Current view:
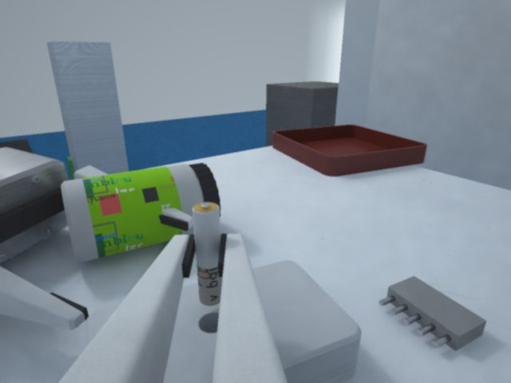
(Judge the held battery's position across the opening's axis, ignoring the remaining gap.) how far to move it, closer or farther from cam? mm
closer, 8.1 mm
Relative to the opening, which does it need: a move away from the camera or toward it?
toward
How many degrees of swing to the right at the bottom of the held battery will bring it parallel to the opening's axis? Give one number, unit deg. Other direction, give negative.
0
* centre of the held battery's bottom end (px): (211, 298)
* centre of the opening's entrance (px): (212, 322)
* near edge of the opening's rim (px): (213, 333)
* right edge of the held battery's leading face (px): (222, 297)
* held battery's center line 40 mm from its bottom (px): (206, 216)
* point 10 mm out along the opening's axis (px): (211, 303)
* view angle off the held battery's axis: 51°
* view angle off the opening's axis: 48°
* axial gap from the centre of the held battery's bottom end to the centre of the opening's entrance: 5.9 mm
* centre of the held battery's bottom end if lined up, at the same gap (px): (212, 311)
